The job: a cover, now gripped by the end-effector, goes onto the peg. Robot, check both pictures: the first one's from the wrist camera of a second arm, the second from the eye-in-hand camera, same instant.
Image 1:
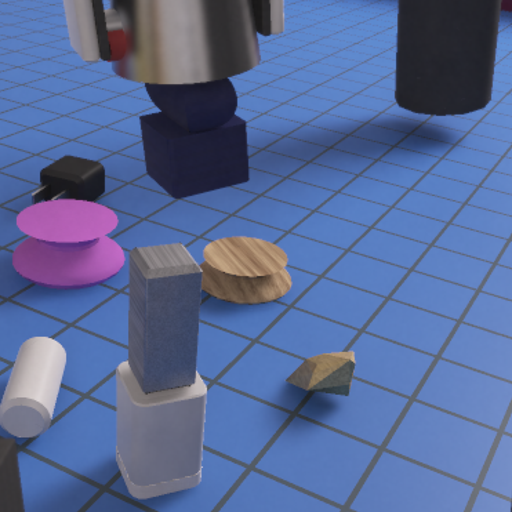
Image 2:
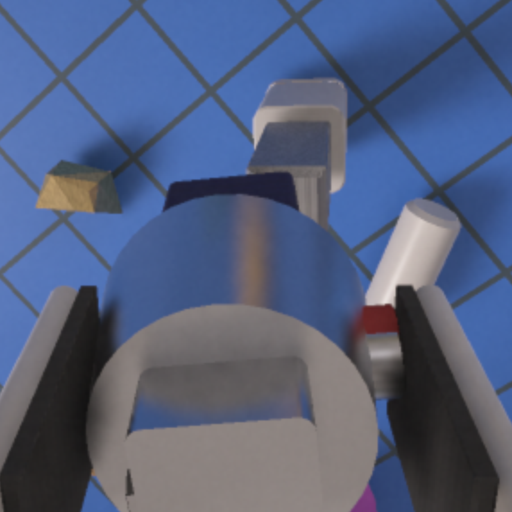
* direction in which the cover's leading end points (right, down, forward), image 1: [0.06, 0.84, 0.54]
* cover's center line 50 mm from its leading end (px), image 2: [232, 410]
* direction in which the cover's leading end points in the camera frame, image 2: [0.02, -0.35, 0.94]

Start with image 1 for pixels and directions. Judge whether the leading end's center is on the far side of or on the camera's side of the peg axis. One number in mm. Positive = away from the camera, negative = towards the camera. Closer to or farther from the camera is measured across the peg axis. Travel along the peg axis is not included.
-2.0

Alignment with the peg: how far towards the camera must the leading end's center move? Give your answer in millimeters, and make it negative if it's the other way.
-2.0

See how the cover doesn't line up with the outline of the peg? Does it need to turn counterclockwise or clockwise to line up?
clockwise

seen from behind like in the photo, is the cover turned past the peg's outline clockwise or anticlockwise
anticlockwise
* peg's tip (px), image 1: [165, 255]
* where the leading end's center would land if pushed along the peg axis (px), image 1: [192, 260]
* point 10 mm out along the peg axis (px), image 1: [166, 225]
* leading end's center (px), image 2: [236, 233]
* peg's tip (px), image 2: [286, 207]

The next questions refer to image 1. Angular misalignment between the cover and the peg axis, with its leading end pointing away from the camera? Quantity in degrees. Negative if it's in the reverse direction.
0
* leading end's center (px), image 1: [197, 176]
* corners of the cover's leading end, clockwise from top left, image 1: [145, 172], [217, 156], [251, 181], [175, 200]

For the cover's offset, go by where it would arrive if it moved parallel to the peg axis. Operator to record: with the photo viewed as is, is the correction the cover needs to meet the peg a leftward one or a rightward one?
Leftward

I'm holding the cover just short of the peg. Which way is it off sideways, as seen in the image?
Right.
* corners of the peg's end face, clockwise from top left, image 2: [249, 173], [321, 173], [322, 240], [252, 239]
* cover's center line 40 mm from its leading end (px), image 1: [183, 29]

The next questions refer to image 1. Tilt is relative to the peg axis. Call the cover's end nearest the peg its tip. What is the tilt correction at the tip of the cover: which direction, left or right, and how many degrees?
Left, 8°

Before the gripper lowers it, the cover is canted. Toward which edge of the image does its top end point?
Left
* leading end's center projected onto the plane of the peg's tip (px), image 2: [254, 187]
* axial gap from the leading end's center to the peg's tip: 26.4 mm

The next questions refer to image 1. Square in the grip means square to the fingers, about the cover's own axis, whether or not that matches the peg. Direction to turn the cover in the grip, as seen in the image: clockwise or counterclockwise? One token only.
clockwise

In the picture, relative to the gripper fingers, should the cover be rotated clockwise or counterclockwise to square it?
It should be rotated clockwise.
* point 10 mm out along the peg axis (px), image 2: [282, 224]
